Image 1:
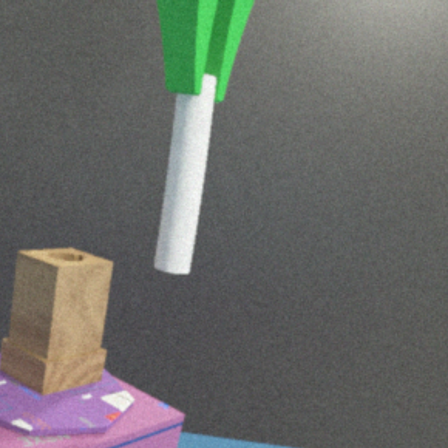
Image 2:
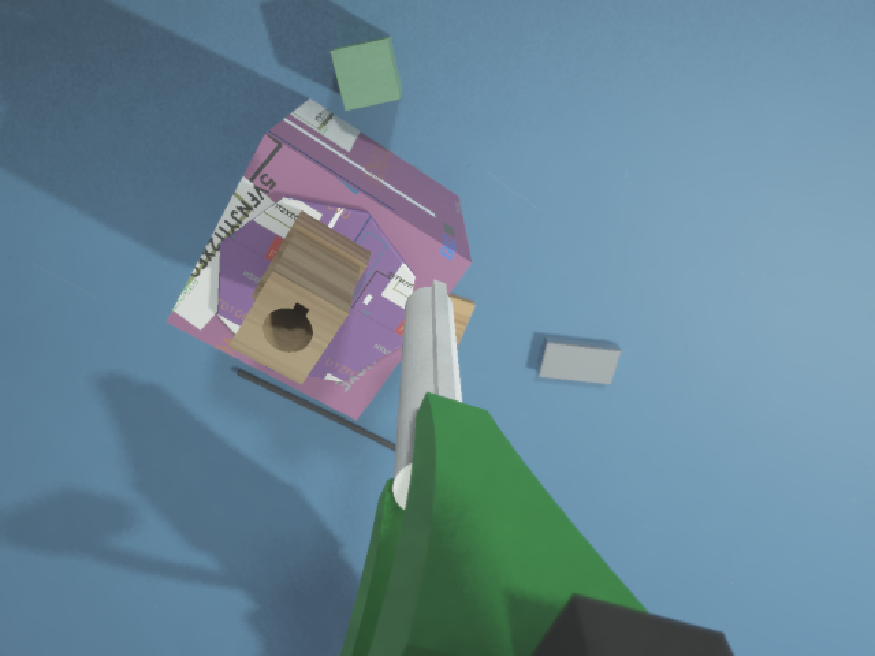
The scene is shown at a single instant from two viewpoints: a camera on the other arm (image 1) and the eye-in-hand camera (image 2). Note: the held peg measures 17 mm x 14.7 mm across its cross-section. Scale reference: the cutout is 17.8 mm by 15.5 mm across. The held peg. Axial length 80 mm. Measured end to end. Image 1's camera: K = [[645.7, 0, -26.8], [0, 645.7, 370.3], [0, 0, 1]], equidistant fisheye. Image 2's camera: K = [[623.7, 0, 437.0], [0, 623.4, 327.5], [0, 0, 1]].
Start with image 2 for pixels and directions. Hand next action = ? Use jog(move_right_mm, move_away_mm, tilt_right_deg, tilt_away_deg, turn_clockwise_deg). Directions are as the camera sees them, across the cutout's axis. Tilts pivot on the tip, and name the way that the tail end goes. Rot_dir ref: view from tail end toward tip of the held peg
jog(-40.6, 18.0, 0, 0, 13)
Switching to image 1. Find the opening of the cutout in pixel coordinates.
[65, 256]
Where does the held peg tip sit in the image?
[171, 268]
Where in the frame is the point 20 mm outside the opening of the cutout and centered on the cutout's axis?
[70, 209]
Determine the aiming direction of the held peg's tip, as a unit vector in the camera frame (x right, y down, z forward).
[-0.08, 0.92, 0.39]
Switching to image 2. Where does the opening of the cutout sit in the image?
[287, 330]
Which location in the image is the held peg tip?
[428, 309]
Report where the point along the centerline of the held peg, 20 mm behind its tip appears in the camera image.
[429, 340]
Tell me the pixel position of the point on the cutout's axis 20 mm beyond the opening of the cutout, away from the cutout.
[274, 362]
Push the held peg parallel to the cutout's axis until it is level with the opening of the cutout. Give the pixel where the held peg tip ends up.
[428, 307]
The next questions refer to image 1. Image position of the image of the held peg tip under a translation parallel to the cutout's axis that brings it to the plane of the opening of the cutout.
[170, 272]
